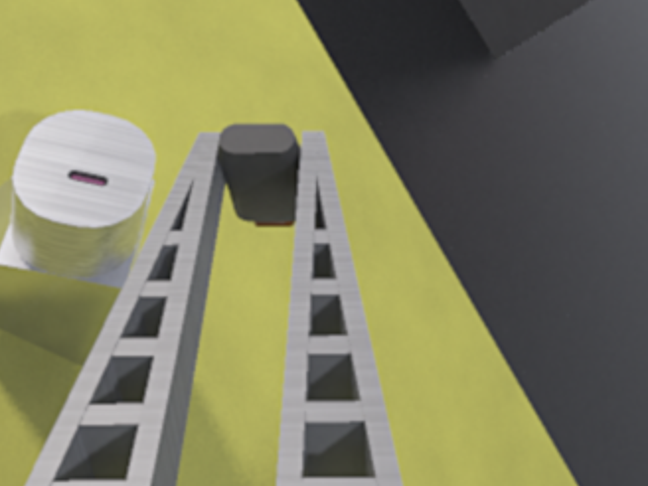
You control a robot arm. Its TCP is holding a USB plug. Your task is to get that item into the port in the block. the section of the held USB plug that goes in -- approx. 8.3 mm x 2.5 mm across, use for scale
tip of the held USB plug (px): (274, 222)
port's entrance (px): (88, 178)
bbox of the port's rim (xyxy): [67, 169, 108, 186]
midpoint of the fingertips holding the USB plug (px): (263, 156)
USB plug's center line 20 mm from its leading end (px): (265, 178)
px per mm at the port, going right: 4.8

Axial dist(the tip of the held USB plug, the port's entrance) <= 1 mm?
no
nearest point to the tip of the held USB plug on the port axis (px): (94, 131)
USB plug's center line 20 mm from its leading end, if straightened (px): (298, 159)
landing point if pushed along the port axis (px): (258, 264)

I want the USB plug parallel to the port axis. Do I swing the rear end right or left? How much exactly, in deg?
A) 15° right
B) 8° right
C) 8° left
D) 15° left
A

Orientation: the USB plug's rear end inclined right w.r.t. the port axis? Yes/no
no

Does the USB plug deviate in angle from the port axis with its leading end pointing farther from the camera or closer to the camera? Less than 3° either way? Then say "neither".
farther

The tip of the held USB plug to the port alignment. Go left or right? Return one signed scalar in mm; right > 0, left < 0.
-38.9

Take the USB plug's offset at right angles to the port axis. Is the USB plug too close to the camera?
Yes.

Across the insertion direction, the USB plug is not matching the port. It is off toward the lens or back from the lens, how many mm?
Toward the lens, 12.4 mm.
